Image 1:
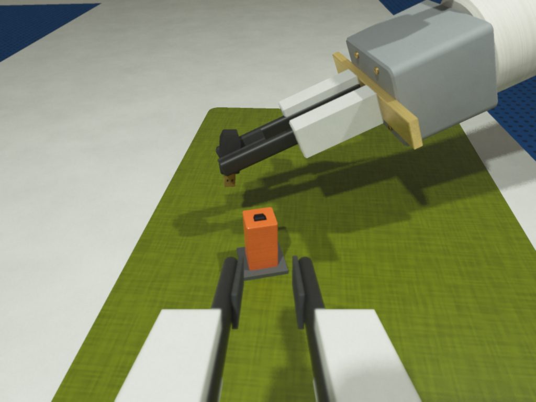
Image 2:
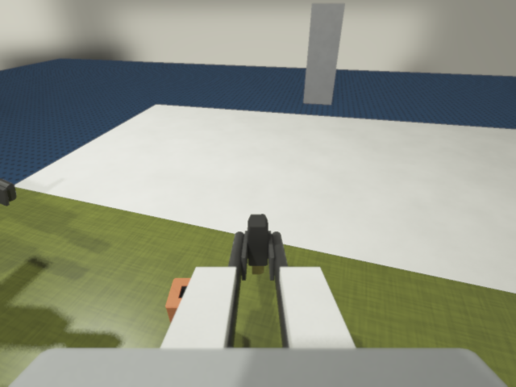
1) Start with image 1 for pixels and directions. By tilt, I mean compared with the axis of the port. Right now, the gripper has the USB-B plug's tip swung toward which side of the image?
Left

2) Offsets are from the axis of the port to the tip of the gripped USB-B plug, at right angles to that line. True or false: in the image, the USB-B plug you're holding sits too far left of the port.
True

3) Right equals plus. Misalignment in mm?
-20 mm

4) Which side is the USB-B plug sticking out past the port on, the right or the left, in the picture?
left

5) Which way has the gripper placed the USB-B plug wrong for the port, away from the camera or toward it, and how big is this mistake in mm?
Away from the camera, 40 mm.

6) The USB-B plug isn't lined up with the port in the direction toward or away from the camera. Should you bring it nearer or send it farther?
Nearer
